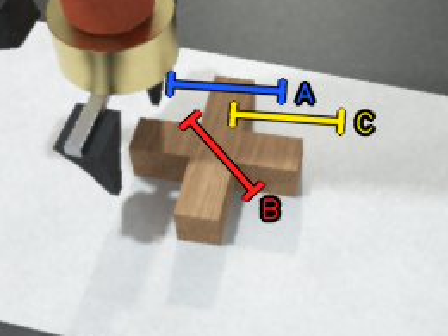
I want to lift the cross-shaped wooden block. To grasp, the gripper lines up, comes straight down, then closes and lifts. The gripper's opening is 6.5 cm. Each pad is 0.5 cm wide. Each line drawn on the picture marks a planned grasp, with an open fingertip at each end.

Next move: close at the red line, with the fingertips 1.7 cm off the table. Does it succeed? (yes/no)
yes
